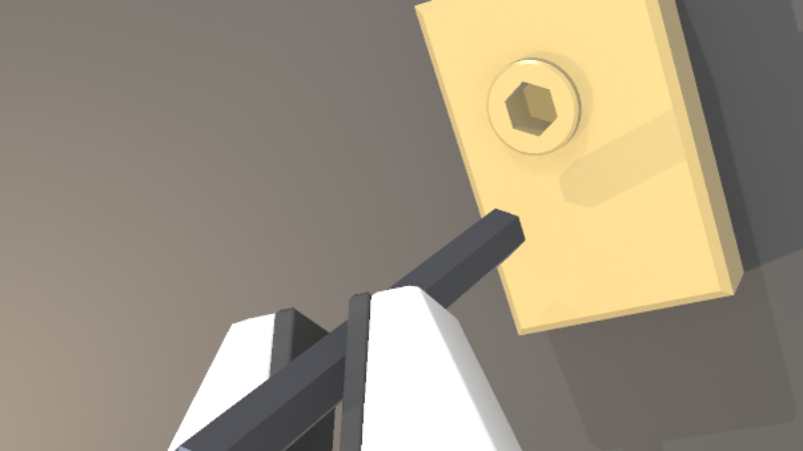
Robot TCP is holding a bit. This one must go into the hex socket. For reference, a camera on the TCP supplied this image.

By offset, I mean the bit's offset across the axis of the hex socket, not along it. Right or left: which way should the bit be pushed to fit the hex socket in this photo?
It should be pushed to the right.

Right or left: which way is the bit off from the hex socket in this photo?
It's off to the left.

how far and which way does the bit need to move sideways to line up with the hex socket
2 mm right

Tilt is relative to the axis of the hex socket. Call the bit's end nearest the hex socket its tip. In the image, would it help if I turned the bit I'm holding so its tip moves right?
No

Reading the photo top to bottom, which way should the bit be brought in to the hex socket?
Toward the top

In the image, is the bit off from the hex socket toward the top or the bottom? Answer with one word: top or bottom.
bottom
